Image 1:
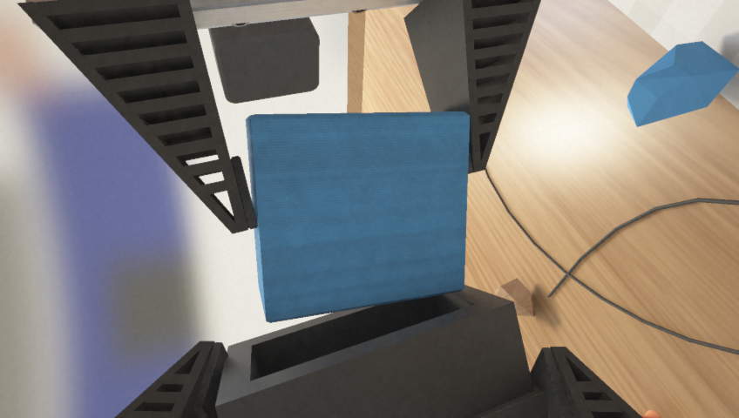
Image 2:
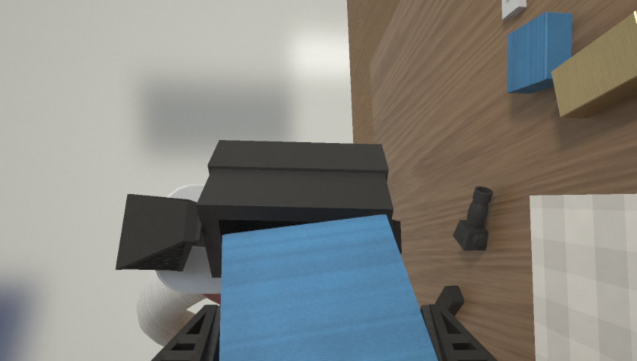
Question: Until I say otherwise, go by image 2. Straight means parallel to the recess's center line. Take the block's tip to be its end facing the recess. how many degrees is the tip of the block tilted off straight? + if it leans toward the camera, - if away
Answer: +12°

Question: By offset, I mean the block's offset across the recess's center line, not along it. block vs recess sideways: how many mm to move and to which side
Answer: 4 mm, left

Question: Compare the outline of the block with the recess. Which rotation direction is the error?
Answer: Counterclockwise

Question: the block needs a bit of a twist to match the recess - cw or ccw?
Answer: cw

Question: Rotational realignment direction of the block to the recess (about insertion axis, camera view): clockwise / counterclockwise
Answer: clockwise

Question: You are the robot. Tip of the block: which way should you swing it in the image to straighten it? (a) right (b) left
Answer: a

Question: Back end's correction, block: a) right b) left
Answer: b

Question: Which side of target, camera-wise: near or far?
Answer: Near.
